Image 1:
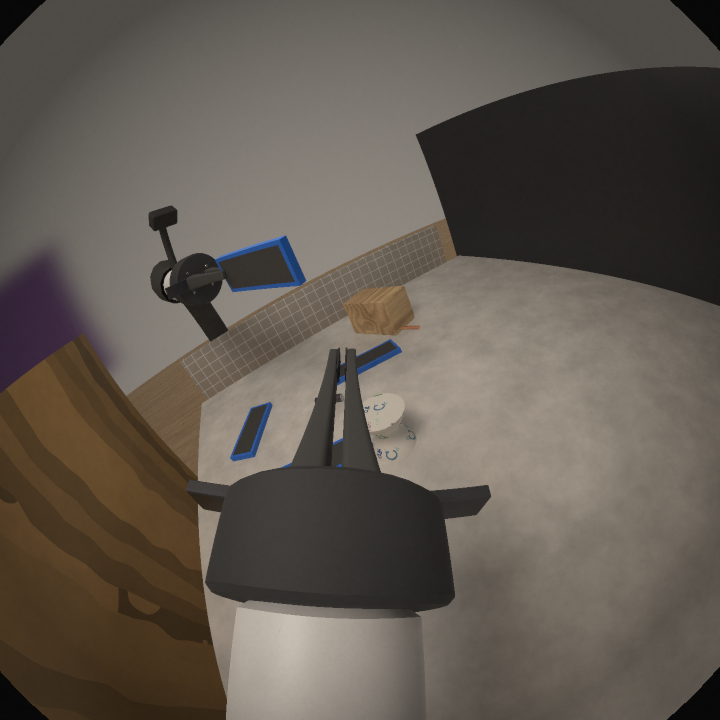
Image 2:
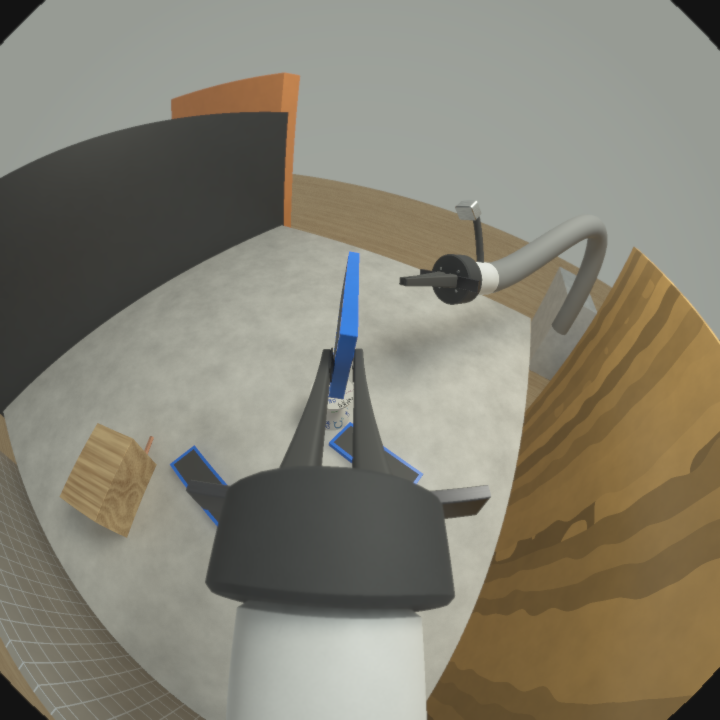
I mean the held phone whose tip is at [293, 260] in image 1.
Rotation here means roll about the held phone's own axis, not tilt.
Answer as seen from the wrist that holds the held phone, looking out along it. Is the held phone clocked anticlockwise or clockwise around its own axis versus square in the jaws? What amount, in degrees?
clockwise, 11.3 deg

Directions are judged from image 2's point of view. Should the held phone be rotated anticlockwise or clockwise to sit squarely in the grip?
anticlockwise

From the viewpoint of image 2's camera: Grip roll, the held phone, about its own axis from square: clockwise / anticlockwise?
clockwise
